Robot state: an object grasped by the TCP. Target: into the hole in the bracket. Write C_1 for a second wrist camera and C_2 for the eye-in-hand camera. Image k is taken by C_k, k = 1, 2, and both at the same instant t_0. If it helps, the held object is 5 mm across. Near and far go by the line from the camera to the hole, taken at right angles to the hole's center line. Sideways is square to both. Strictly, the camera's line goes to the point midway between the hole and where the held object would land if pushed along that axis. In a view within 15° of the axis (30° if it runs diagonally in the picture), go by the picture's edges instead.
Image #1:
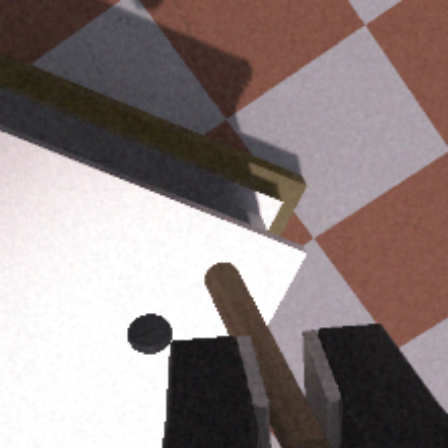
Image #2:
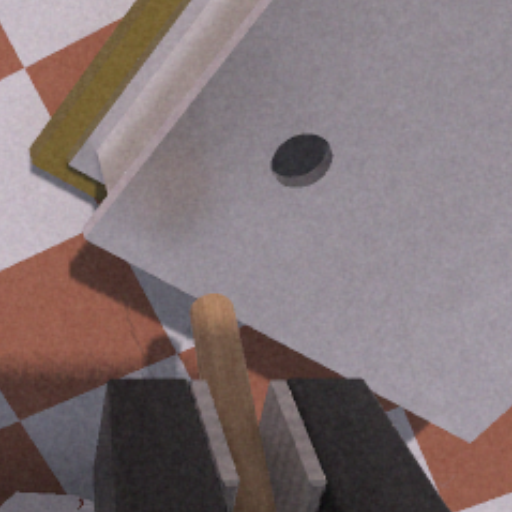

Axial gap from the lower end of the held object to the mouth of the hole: 0.0108 m
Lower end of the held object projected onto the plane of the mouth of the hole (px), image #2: (195, 262)
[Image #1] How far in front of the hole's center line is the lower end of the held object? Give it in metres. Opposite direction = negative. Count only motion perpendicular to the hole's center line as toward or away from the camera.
0.0122
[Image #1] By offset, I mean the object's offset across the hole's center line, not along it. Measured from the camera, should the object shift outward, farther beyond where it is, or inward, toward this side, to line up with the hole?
Outward
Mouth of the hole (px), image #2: (301, 161)
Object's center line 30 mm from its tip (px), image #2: (240, 470)
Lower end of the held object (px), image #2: (211, 312)
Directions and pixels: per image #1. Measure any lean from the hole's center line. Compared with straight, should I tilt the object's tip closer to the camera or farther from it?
Farther from the camera.
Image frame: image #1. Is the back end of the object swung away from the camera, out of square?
Yes
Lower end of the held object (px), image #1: (221, 277)
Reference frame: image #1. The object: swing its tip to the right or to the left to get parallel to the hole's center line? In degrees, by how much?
Right, 5°
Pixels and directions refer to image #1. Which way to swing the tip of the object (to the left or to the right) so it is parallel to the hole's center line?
Right
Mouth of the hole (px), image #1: (149, 334)
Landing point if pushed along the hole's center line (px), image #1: (211, 243)
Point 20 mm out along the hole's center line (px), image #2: (347, 253)
